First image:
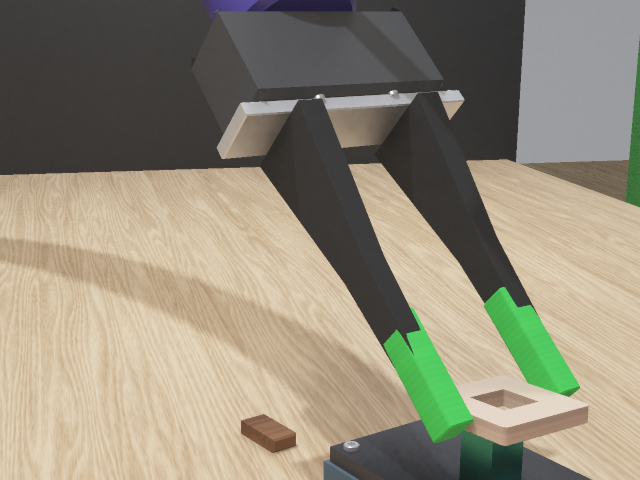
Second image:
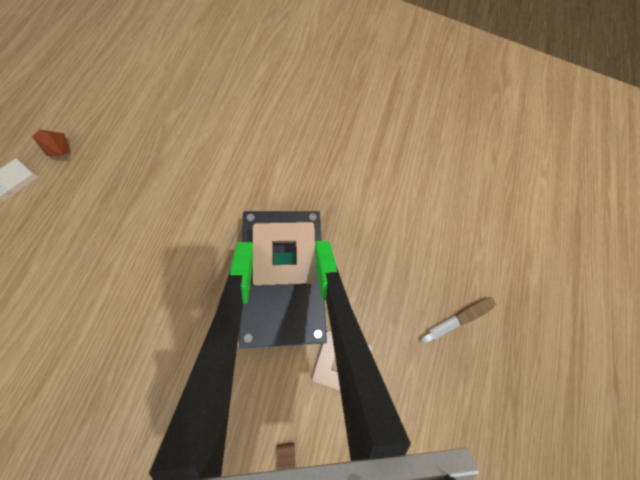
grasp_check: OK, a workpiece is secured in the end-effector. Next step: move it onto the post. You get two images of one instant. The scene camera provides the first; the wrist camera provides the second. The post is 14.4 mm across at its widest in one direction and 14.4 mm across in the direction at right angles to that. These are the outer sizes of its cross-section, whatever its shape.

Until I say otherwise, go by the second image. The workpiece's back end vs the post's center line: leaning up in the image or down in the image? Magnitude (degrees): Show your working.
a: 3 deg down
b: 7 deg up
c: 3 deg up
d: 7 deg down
Lower end at x=284, y=254
10 mm back along its center line: x=284, y=251
If it were straight, that would be at x=284, y=250
The difference has a component of 0.9 px down in the image
At about 1.58 px/mm, that's 0.9 / 1.58 = 0.6 mm
Its back end leans asin(0.6 / 10) = 3° that way, so its lower end points up in the image
Answer: a

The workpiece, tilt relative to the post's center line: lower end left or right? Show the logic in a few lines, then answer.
Lower end at x=284, y=254
10 mm back along its center line: x=284, y=251
If it were straight, that would be at x=284, y=250
The difference has a component of 0.6 px left
At about 1.64 px/mm, that's 0.6 / 1.64 = 0.4 mm
Its back end leans asin(0.4 / 10) = 2° that way, so its lower end points right
Answer: right

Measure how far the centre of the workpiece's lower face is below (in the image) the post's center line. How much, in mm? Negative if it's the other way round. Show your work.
Lower end at x=284, y=254, post at x=284, y=263
Gap along the axis ≈ 6.3 mm
Pushed straight on, it lands at x=284, y=256
Its miss has a component of 7.0 px up in the image
Scale that way ≈ 1.47 px/mm
Offset = 7.0 / 1.47 = 4.8 mm
Answer: -4.8
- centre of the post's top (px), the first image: x=492, y=429
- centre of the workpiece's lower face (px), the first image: x=503, y=417
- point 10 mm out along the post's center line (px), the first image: x=494, y=401
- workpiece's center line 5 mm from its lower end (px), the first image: x=504, y=402
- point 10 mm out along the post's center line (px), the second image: x=284, y=260
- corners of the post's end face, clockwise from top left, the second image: x=273, y=253, x=294, y=252, x=295, y=273, x=273, y=274
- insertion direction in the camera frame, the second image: [-0.12, 0.27, 0.96]
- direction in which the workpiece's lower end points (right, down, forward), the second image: [-0.08, 0.21, 0.97]
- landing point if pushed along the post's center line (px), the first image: x=502, y=434
